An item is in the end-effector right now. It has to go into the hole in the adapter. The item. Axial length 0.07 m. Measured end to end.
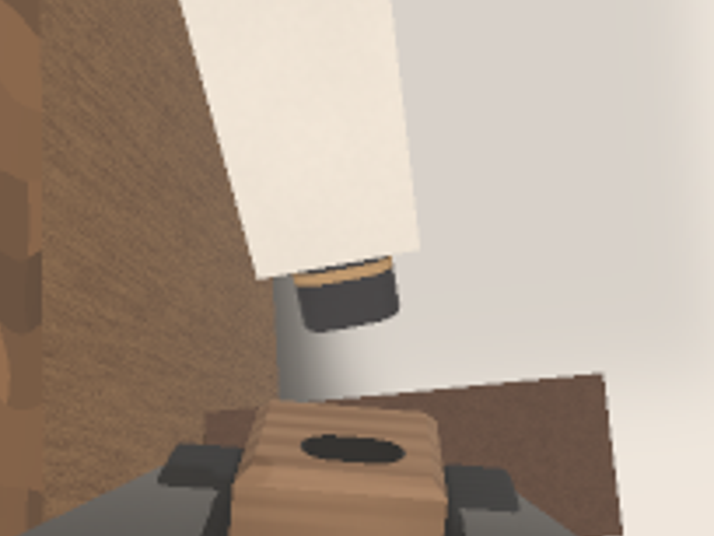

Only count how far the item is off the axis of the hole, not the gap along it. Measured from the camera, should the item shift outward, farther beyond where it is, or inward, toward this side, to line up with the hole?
Outward
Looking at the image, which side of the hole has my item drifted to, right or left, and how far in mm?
Left, 1.1 mm
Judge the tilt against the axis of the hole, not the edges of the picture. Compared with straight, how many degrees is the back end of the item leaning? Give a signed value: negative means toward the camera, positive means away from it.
-3°
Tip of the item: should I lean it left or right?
Left.
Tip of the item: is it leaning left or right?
Right.
